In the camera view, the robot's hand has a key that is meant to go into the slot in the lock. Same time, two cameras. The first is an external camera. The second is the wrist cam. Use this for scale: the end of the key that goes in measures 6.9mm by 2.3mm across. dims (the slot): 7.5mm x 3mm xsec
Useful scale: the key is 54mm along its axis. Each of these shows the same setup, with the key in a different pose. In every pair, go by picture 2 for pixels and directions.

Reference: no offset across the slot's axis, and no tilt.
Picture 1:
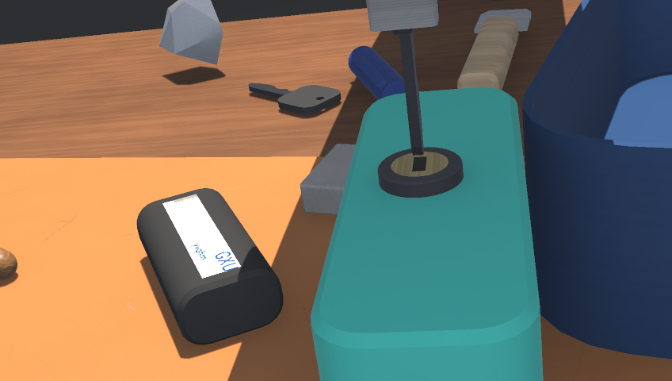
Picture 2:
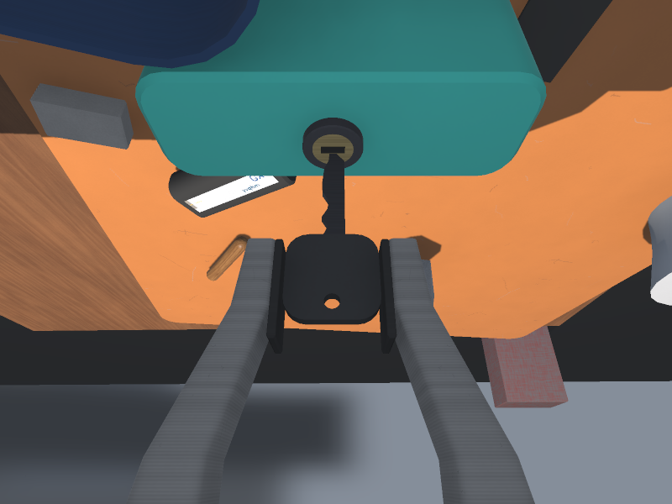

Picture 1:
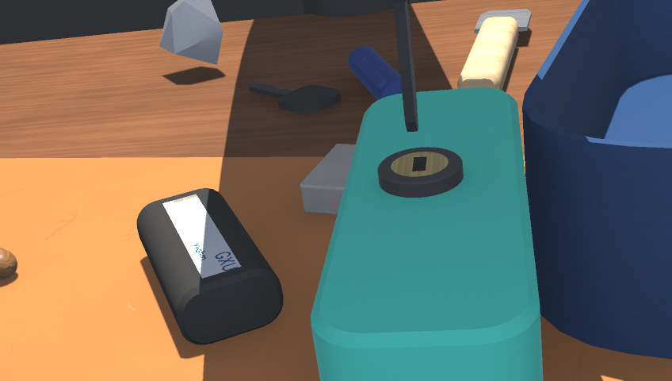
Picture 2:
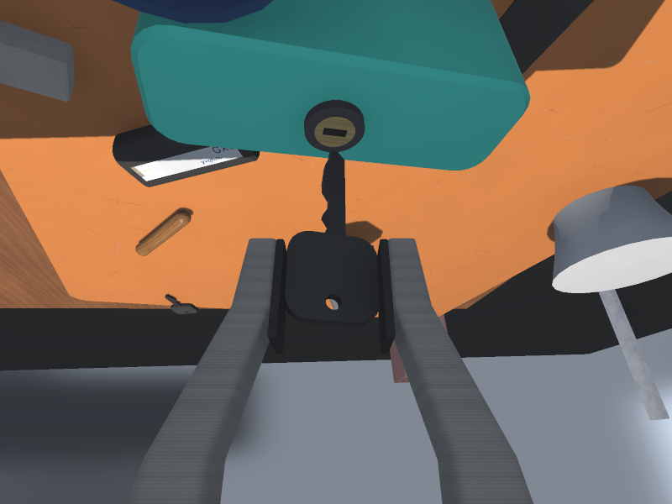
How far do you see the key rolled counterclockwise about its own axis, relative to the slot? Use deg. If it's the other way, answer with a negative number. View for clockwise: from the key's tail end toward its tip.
-2
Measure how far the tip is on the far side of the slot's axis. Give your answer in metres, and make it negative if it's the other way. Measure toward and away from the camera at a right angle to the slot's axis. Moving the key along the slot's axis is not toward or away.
+0.0005
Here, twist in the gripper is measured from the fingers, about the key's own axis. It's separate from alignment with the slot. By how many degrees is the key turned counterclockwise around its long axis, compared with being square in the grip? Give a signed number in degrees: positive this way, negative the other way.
-14
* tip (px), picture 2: (332, 153)

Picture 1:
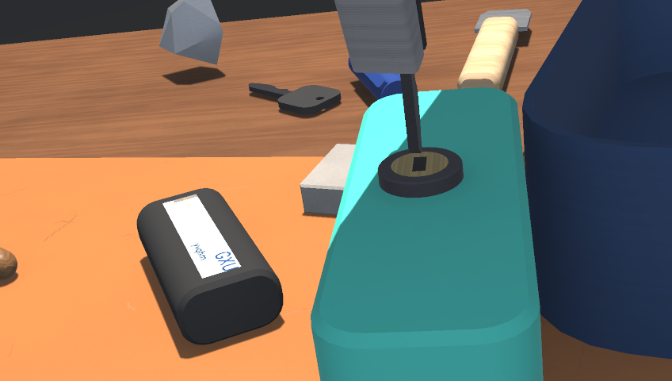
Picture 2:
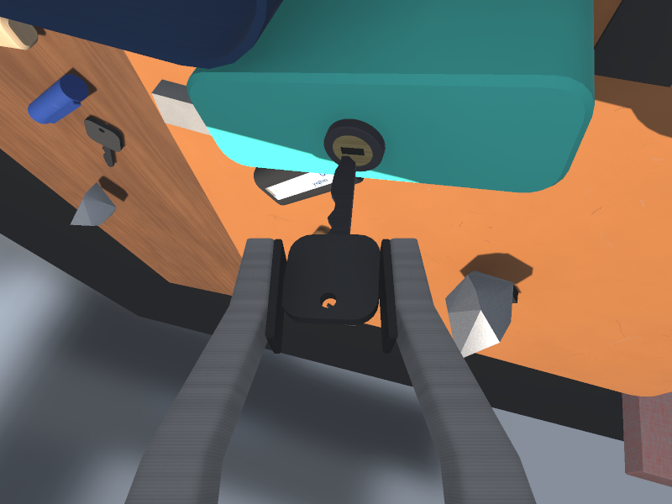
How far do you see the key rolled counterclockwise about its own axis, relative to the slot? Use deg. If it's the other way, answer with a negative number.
-4
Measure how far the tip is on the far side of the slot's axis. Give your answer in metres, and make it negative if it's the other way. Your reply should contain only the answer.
+0.0012
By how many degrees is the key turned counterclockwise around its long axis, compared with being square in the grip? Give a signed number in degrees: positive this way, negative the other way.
+8
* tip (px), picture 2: (345, 158)

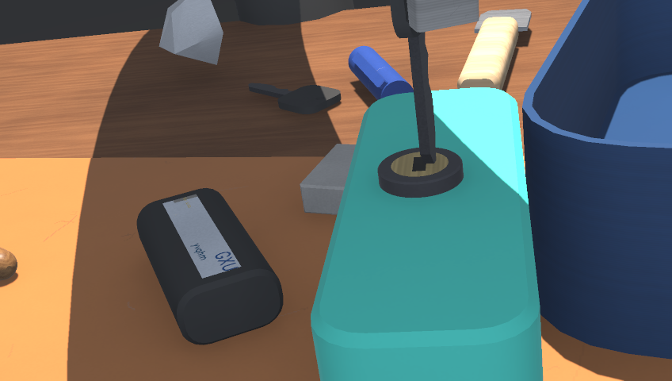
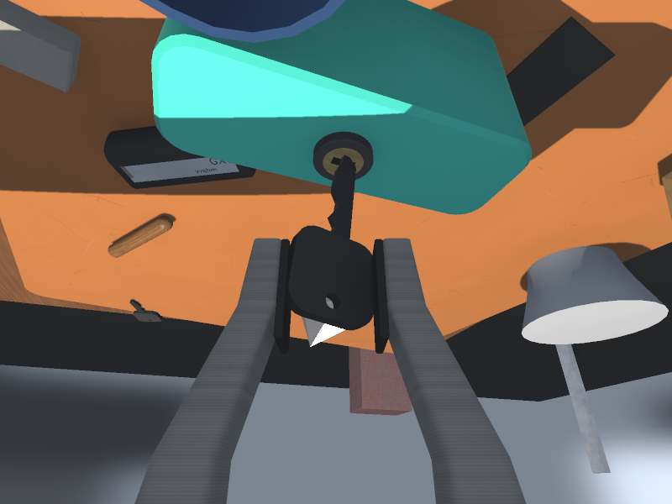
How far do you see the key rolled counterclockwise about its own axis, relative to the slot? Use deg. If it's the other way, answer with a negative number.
-11
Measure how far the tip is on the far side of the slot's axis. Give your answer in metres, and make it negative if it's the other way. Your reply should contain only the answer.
-0.0023
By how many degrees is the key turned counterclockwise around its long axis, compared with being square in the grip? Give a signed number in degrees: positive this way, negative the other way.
-31
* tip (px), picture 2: (345, 158)

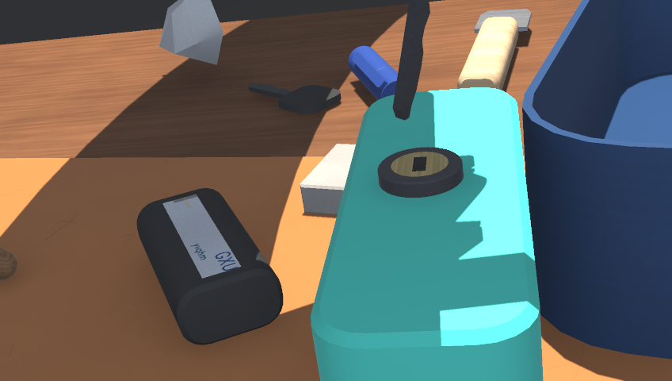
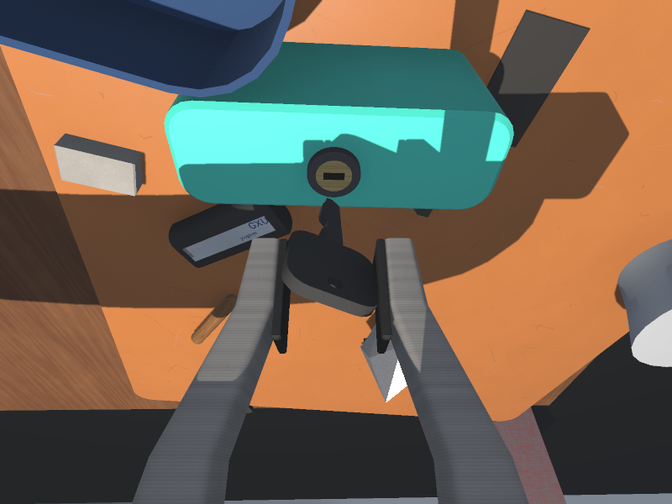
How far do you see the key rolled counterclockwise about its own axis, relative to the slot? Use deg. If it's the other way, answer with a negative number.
-24
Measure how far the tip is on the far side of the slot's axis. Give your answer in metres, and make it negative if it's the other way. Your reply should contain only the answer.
+0.0028
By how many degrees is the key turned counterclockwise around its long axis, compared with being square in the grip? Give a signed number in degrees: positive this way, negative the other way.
-26
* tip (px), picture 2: (328, 201)
